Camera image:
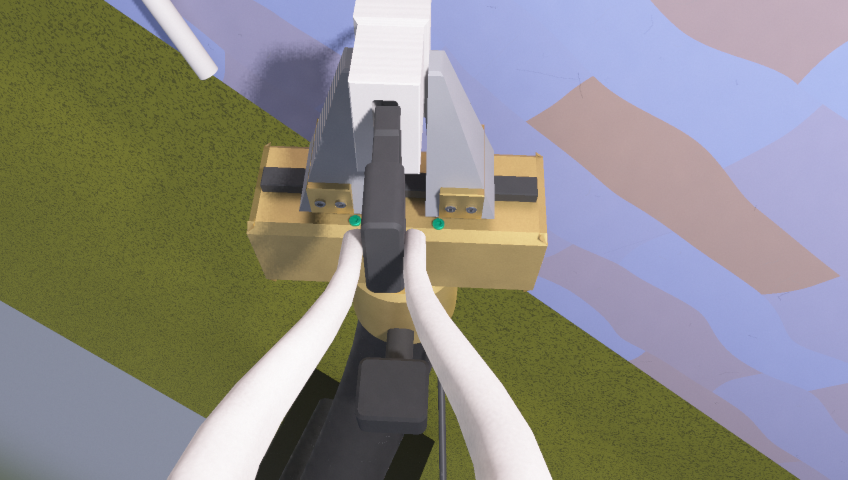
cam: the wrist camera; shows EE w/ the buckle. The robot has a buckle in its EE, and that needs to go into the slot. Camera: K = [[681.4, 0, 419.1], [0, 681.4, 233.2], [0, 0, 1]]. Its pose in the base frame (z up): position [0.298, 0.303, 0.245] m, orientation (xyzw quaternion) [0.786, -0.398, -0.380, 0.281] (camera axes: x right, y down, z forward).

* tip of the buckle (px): (389, 135)
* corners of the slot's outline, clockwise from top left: (371, 99), (398, 100), (399, 160), (375, 159)
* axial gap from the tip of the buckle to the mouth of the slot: 3 mm
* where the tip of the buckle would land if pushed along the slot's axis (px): (390, 127)
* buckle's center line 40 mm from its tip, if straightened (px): (377, 243)
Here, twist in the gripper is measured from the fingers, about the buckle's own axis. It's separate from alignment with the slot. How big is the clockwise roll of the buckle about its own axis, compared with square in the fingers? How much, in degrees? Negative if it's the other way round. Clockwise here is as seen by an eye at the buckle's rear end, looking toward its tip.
0
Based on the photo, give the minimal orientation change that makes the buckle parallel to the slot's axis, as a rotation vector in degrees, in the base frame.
[-1, -4, -1]
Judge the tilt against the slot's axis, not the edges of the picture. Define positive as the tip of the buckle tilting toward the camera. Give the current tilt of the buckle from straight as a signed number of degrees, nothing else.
-3
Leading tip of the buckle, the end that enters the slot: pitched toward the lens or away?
Away
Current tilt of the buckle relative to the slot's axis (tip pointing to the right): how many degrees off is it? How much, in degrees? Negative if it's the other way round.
-2
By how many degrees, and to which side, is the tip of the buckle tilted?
2° to the left
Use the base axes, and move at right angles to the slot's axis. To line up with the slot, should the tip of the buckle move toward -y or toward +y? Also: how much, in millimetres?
0 mm
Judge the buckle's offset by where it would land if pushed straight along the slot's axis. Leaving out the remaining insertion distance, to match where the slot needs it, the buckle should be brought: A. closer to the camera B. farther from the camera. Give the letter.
B
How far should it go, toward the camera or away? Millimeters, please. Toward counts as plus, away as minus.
-2 mm
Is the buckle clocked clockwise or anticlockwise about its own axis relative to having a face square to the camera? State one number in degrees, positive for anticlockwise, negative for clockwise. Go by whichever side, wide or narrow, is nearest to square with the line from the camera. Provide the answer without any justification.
4
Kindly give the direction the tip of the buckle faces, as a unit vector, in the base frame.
[-0.22, 0.31, -0.93]
